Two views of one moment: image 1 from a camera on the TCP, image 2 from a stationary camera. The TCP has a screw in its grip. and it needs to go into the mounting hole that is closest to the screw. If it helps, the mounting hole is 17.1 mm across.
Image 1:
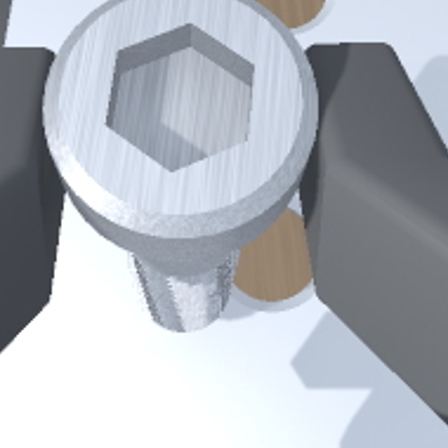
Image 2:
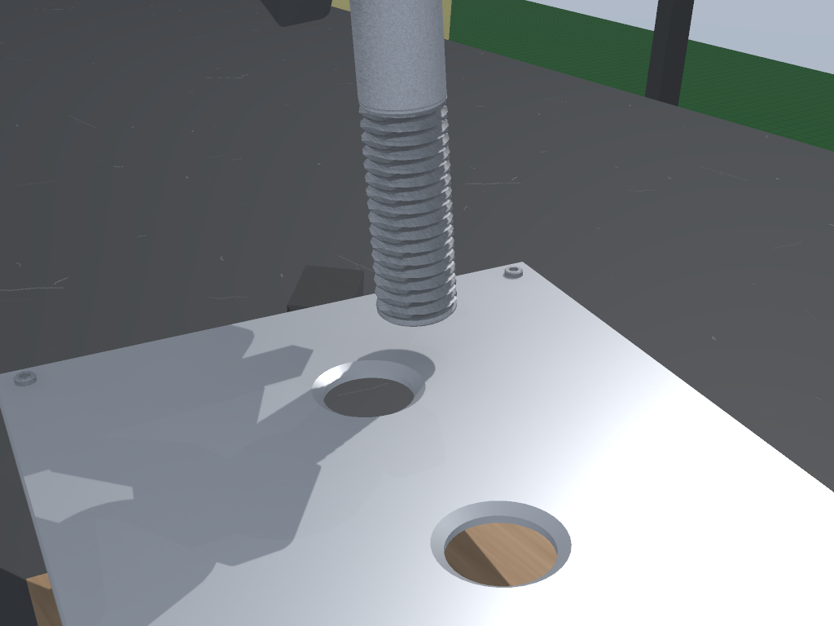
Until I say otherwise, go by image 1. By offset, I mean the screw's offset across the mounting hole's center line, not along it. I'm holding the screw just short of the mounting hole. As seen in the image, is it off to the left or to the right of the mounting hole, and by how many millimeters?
To the left, 14.6 mm
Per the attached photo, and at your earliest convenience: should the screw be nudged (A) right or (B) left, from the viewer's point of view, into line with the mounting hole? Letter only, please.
A
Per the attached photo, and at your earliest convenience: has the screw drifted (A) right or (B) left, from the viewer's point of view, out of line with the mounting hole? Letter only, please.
B
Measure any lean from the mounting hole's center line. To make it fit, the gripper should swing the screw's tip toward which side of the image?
Right
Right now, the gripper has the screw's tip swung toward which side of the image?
Left
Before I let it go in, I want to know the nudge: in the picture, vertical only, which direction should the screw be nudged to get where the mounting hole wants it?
Up
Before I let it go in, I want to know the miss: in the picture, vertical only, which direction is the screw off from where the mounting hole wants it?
Down
